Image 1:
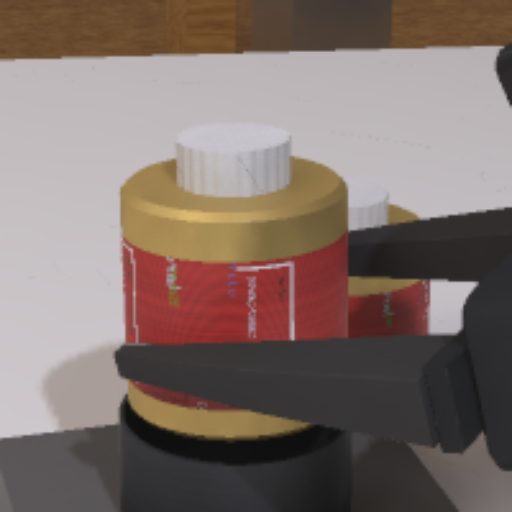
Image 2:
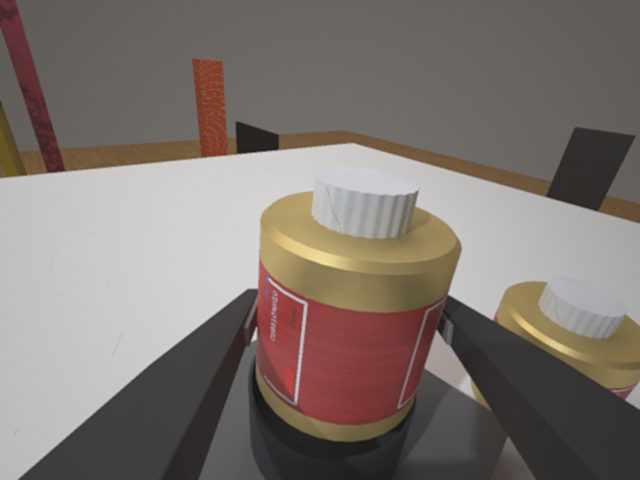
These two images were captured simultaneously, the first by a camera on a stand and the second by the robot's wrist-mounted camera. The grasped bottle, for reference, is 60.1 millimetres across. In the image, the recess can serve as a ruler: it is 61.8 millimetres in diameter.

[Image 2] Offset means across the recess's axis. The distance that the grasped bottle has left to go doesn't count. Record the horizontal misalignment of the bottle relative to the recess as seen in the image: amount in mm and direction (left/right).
0.8 mm right
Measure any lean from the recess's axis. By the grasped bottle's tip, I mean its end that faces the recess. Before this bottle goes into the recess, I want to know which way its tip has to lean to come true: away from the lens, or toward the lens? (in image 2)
Away from the lens
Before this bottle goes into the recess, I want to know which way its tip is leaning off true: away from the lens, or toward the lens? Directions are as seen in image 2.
Toward the lens
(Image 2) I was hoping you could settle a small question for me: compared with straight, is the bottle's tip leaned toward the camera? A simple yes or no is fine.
Yes
